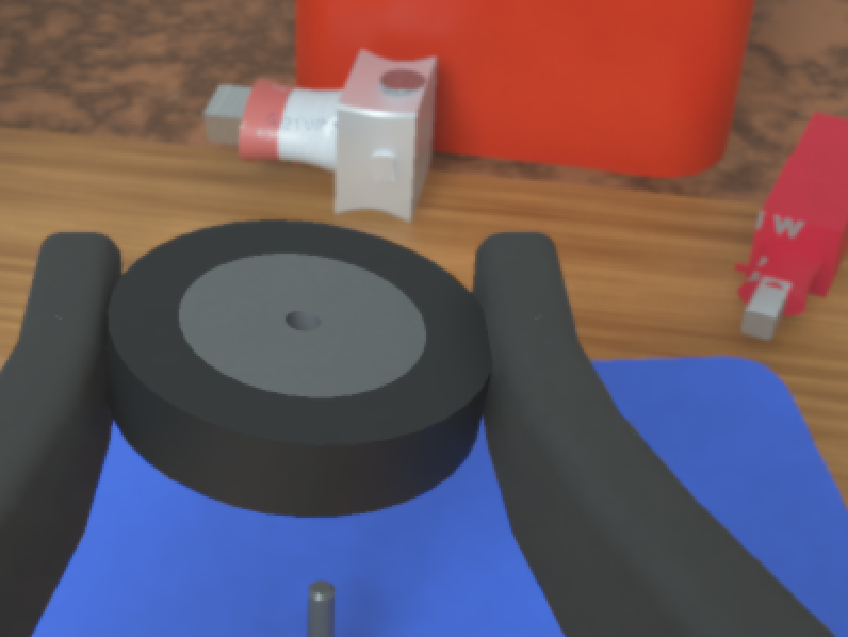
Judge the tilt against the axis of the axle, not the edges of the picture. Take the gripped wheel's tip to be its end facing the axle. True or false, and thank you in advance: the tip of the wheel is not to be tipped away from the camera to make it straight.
False
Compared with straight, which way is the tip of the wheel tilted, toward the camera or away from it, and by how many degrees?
Toward the camera, 2°
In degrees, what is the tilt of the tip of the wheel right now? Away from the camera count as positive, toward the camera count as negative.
-2°
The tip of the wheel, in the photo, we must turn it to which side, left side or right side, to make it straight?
right
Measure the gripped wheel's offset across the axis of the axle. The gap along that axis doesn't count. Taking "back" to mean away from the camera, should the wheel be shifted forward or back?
back
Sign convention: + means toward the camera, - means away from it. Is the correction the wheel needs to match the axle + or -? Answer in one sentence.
The correction is -.
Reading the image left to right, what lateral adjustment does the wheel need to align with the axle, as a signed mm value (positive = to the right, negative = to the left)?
+2.9 mm
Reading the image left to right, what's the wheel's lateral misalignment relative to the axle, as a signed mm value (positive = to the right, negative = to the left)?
-2.9 mm
